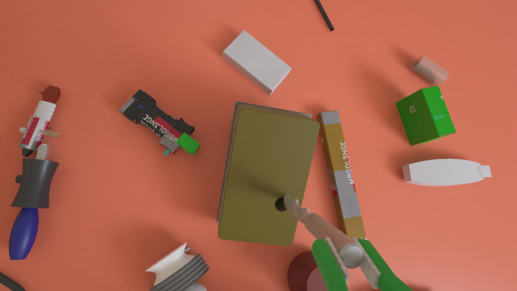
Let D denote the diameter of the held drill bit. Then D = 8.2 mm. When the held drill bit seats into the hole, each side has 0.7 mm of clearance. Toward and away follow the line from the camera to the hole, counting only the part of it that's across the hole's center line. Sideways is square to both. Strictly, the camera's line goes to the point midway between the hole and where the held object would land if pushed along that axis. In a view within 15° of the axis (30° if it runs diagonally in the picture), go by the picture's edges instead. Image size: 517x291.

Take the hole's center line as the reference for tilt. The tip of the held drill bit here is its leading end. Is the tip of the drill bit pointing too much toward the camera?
No

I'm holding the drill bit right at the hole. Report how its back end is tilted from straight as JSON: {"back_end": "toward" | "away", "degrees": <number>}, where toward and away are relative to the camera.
{"back_end": "toward", "degrees": 12}

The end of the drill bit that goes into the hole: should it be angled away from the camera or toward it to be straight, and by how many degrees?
Toward the camera, 12°

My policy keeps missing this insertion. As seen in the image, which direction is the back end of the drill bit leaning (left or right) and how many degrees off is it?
Right, 7 degrees

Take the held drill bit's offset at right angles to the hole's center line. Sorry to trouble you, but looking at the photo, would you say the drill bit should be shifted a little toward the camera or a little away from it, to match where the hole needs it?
away

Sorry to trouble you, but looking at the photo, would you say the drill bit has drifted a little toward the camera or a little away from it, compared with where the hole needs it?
toward

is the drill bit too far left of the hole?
no
